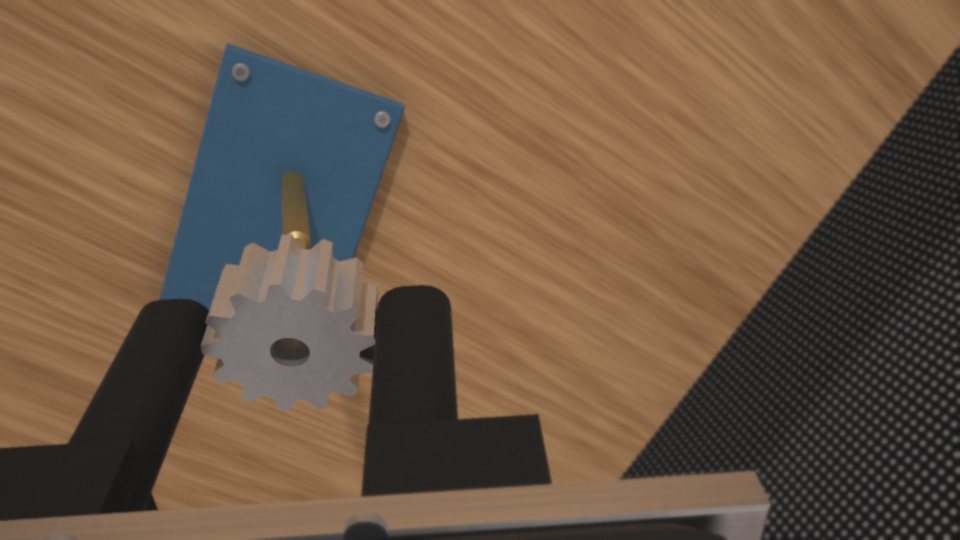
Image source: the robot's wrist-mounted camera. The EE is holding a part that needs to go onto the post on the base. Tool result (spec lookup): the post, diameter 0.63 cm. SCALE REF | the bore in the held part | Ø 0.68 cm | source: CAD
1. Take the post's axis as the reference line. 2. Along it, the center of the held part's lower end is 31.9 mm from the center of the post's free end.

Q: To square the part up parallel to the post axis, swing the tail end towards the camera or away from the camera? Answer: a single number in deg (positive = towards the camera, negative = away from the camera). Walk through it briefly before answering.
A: Leading end at (300, 300)
10 mm back along its center line: (293, 335)
If it were straight, that would be at (301, 323)
The difference has a component of 12.8 px away from the camera
At about 5.07 px/mm, that's 12.8 / 5.07 = 2.5 mm
Its tail end leans asin(2.5 / 10) = 14° that way, so its leading end points towards the camera
Answer: 14
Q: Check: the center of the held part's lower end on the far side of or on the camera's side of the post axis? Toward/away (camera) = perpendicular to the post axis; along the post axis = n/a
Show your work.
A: Leading end at (300, 300), post at (296, 246)
Gap along the axis ≈ 31.9 mm
Pushed straight on, it lands at (296, 241)
Its miss has a component of 4.2 px towards the camera
Scale that way ≈ 4.15 px/mm
Offset = 4.2 / 4.15 = 1.0 mm
Answer: Camera's side
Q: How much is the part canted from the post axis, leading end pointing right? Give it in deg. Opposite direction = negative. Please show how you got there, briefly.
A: Leading end at (300, 300)
10 mm back along its center line: (293, 335)
If it were straight, that would be at (301, 323)
The difference has a component of 9.1 px left
At about 5.81 px/mm, that's 9.1 / 5.81 = 1.6 mm
Its tail end leans asin(1.6 / 10) = 9° that way, so its leading end points right
Answer: 9
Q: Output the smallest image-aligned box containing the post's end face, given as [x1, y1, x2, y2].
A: [288, 237, 305, 254]
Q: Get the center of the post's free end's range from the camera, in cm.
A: 17.5 cm
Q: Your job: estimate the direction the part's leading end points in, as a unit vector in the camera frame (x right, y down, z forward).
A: [-0.06, -0.61, 0.79]
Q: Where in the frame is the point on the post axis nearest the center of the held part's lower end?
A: (300, 304)
